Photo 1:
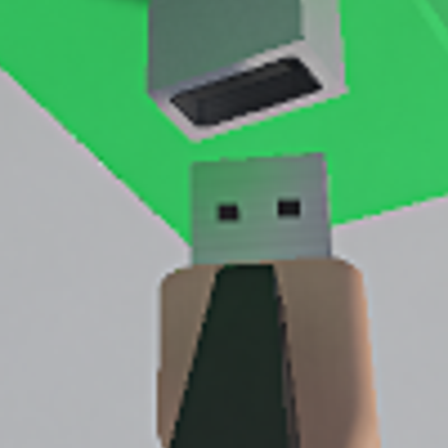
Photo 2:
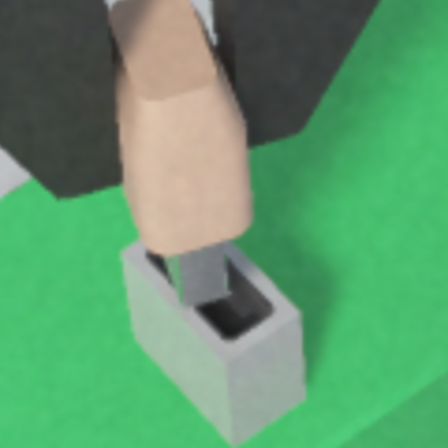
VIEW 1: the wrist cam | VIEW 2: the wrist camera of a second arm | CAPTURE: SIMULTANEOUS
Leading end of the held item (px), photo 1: x=259, y=169
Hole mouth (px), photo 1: x=245, y=93
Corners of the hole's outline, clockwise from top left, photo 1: x=172, y=98, x=294, y=57, x=320, y=88, x=199, y=127
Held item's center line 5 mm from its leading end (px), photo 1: x=261, y=217
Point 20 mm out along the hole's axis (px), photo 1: x=250, y=287
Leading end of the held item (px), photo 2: x=187, y=252
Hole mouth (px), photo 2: x=209, y=282
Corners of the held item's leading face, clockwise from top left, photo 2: x=145, y=208, x=191, y=195, x=230, y=296, x=182, y=310
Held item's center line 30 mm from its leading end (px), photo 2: x=162, y=50
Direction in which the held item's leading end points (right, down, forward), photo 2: [0.14, 0.50, 0.86]
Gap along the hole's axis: 7.2 mm
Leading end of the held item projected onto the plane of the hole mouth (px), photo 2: x=192, y=295
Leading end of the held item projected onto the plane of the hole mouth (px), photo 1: x=257, y=105
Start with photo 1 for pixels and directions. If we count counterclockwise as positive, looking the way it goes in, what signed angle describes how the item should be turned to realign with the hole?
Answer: 20.2°
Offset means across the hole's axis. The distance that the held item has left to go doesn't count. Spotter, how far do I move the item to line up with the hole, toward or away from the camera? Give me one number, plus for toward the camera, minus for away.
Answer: +1.8 mm
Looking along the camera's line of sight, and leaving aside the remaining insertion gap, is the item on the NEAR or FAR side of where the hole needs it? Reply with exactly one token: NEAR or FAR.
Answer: FAR
